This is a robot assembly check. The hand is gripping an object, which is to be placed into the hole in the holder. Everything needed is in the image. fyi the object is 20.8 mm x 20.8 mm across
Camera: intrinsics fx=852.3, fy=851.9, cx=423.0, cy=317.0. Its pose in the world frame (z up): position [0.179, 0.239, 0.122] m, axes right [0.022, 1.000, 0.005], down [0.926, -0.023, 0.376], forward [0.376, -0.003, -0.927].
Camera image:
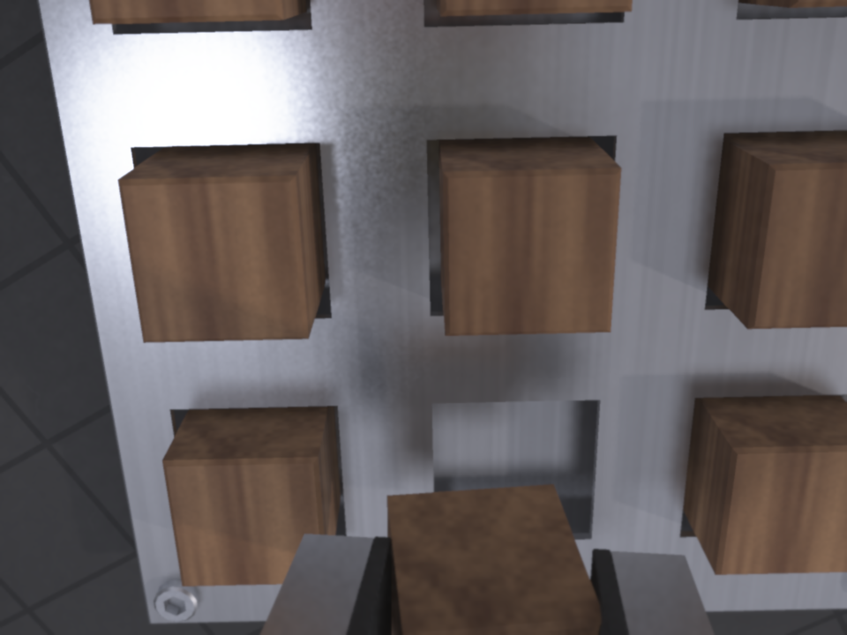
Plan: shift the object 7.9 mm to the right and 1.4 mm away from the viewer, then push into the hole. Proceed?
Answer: Not yet. Tilt the object's rear end 5.1° to the left and 7.5° toward the viewer, pivoting on its leading end. Then make that move, and push it straight in.

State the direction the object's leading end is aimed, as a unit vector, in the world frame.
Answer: [-0.12, -0.10, -0.99]

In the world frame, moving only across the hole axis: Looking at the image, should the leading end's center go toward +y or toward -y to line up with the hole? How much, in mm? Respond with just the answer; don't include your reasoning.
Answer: +y, 8.0 mm

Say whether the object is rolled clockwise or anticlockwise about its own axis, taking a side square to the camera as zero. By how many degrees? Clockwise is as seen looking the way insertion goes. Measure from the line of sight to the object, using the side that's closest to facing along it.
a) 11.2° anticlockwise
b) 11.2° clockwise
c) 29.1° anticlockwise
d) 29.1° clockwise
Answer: b

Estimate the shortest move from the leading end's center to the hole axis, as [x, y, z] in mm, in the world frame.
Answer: [0.4, 8.0, 0.0]

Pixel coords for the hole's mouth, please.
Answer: [514, 473]

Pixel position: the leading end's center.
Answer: [467, 549]

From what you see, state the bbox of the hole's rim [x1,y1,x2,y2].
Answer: [432, 399, 600, 542]

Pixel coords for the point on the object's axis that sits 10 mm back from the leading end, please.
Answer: [480, 608]

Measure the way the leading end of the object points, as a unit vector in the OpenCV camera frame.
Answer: [-0.11, -0.48, 0.87]

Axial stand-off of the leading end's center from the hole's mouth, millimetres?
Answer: 18.2 mm

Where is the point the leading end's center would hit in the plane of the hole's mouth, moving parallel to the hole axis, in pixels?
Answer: [461, 472]
